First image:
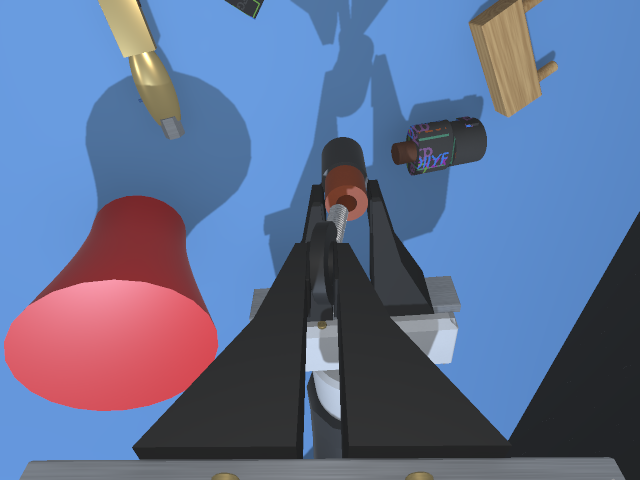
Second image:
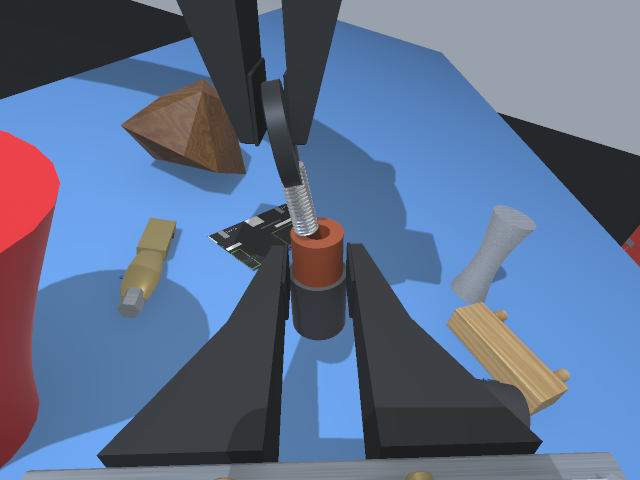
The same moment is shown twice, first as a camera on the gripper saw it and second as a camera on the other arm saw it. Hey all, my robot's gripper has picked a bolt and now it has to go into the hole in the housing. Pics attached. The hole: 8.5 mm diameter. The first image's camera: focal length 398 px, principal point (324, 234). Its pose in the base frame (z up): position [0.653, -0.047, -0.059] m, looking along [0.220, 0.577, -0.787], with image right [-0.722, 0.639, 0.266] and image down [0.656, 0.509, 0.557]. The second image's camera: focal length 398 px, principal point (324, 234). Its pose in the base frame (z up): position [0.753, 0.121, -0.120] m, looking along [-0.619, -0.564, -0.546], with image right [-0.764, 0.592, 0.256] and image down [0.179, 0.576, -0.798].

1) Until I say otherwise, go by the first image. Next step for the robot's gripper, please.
Swing the bolt's tail end 10° to the right, pivoting on its tip. Move the bolt 3 mm to the right and 2 mm nearer to the camera. Then guide it straight in.
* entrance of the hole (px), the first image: (346, 203)
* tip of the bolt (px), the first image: (338, 211)
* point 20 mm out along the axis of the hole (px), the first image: (349, 233)
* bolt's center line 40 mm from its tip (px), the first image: (322, 279)
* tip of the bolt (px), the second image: (306, 229)
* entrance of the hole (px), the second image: (317, 232)
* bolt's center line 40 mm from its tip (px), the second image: (275, 105)
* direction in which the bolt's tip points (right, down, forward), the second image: [0.18, 0.81, 0.56]
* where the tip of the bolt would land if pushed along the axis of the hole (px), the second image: (306, 235)
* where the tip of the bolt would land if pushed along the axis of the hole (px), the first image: (338, 208)
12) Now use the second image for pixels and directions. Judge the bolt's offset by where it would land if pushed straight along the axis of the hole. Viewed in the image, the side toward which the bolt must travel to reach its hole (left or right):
Right
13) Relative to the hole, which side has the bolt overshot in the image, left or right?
Left
